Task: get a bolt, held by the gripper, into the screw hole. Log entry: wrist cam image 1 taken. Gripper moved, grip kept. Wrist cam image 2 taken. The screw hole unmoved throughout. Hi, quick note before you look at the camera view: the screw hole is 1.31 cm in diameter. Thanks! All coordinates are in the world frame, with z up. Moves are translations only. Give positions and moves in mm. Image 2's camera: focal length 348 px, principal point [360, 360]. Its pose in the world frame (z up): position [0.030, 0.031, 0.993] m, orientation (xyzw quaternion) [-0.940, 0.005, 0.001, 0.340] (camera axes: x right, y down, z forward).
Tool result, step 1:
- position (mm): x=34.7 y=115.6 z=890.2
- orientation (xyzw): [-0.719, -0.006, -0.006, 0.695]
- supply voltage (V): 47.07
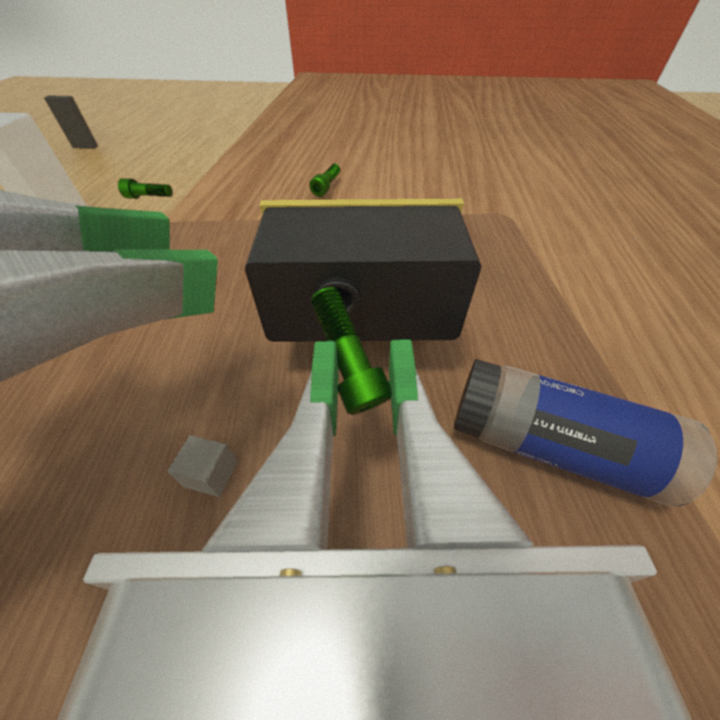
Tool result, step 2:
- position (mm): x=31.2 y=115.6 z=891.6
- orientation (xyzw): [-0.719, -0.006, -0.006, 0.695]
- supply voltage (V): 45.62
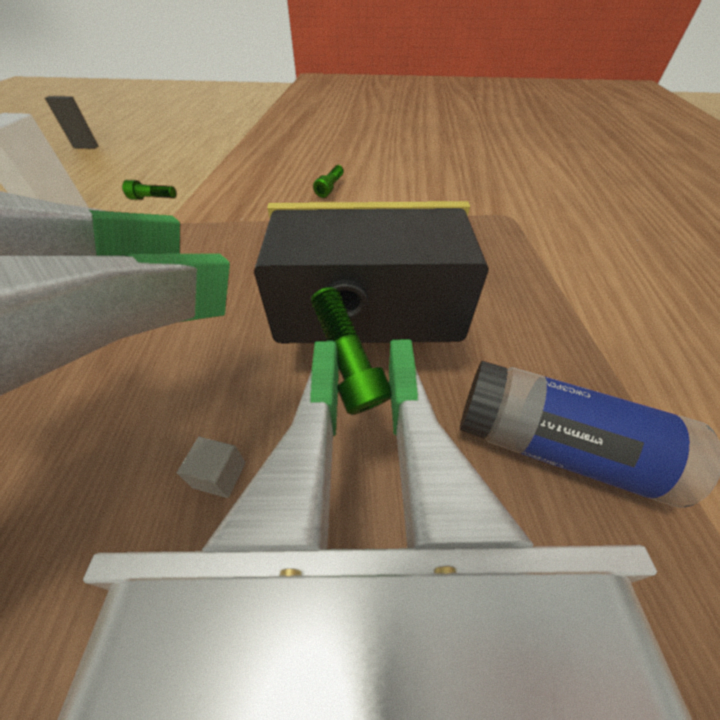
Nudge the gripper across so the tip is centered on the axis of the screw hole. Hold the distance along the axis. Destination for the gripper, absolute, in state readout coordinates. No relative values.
x=38.8 y=115.6 z=877.8
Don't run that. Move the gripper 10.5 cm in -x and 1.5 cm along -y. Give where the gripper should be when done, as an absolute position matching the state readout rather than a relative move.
x=-73.8 y=100.6 z=891.6
